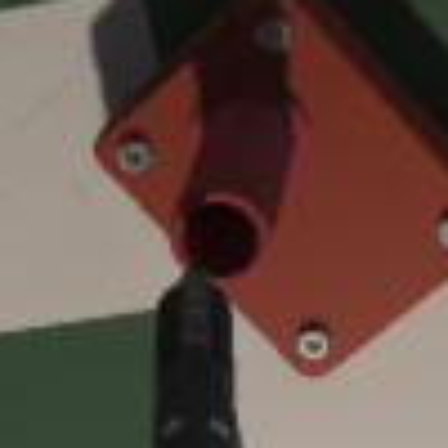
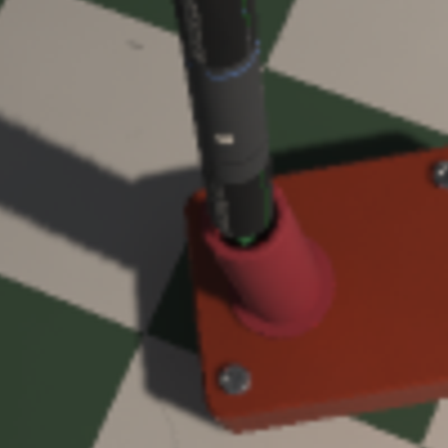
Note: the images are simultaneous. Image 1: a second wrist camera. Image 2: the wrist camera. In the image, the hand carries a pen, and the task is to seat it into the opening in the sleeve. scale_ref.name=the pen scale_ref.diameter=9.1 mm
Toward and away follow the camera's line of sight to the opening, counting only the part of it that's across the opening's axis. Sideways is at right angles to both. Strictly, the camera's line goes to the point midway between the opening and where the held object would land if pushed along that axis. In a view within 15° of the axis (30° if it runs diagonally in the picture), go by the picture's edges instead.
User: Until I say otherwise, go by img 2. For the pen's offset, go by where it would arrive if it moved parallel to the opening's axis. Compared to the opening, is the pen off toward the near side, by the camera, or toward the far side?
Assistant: Toward the near side, 4 mm.
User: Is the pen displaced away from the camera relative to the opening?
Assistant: No
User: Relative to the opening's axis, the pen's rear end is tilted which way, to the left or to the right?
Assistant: right
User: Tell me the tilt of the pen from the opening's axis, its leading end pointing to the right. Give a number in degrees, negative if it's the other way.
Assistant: -7.6
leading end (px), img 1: (193, 264)
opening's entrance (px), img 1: (219, 238)
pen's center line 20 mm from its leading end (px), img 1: (194, 334)
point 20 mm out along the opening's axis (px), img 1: (200, 299)
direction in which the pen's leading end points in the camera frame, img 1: [0.02, -0.47, 0.88]
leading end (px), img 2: (246, 242)
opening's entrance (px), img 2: (243, 215)
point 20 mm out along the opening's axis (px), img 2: (219, 174)
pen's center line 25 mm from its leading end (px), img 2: (237, 178)
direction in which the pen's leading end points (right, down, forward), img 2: [0.00, 0.53, 0.85]
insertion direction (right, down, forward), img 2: [0.11, 0.46, 0.88]
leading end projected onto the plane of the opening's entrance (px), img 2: (247, 245)
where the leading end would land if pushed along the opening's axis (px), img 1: (194, 260)
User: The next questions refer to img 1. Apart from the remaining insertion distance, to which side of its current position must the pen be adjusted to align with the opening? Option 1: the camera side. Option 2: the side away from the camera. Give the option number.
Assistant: 1
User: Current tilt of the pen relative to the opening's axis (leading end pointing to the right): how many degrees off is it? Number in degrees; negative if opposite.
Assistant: -7.6
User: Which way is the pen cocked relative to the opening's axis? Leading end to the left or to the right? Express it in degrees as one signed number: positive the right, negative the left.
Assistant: -7.6
